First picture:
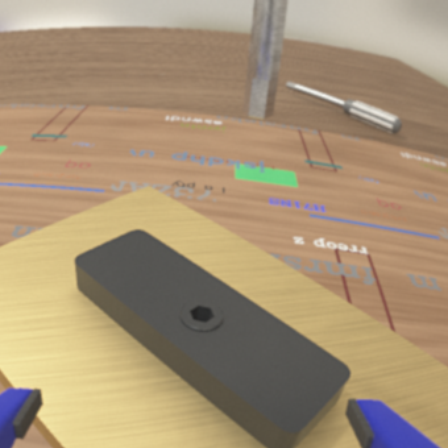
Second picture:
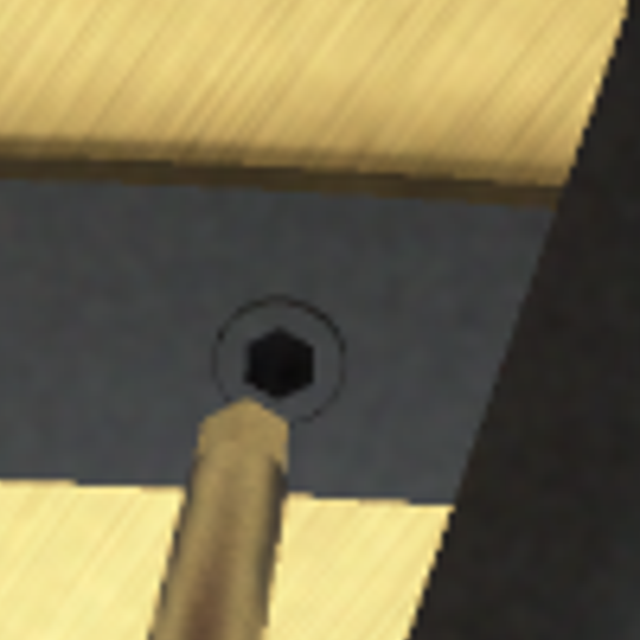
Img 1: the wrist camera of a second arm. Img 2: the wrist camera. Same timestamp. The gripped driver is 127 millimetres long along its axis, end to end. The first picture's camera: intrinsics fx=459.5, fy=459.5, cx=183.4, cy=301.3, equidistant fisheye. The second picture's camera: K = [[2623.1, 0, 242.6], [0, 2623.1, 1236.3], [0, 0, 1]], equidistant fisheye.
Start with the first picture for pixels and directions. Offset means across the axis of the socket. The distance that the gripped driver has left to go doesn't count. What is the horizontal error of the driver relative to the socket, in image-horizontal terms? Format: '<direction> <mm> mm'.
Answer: right 7 mm
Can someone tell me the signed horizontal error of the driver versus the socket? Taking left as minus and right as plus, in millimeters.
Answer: +7 mm
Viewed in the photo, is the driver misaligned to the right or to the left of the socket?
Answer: Right
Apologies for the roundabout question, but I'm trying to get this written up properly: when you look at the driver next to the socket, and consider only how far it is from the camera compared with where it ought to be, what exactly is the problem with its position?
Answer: It's too far from the camera
